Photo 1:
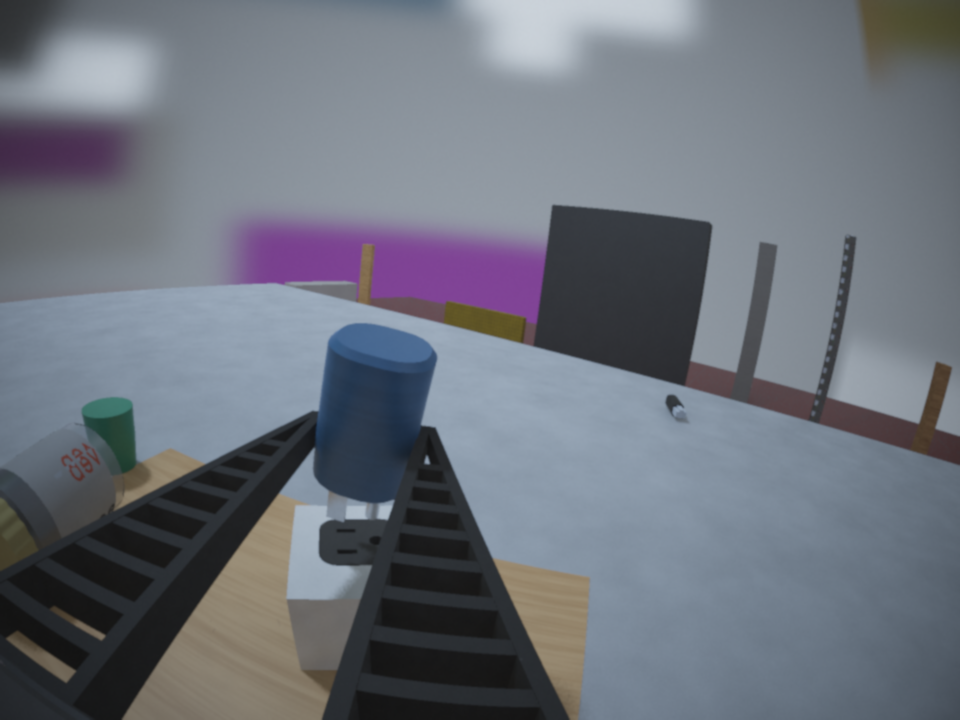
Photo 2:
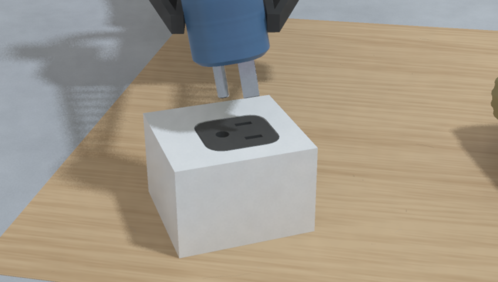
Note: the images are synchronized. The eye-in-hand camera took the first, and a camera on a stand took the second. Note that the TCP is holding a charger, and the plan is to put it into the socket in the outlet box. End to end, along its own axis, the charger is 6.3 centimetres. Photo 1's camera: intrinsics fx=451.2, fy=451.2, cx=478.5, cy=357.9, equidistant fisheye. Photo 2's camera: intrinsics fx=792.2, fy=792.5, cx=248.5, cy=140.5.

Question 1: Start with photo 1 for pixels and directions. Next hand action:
Tilt the charger's rear end 7° left and 9° away from the camera, pivoting on its leading end. Twist it 17° counterclockwise, as seen from its rear end. Shift the charger 1.8 mm right and 2.9 mm away from the camera. Then push it straight in.
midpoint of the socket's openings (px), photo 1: [360, 540]
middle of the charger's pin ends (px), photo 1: [354, 511]
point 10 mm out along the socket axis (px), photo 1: [360, 518]
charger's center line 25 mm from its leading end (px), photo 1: [364, 453]
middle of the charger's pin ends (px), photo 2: [238, 94]
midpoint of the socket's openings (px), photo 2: [236, 132]
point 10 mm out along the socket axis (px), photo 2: [236, 109]
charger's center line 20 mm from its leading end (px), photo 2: [230, 45]
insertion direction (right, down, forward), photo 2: [0.00, 0.89, 0.46]
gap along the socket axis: 15.1 mm
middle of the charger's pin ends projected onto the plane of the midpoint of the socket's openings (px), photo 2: [238, 128]
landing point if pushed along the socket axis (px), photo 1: [355, 545]
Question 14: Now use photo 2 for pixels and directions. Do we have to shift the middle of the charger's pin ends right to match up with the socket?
no
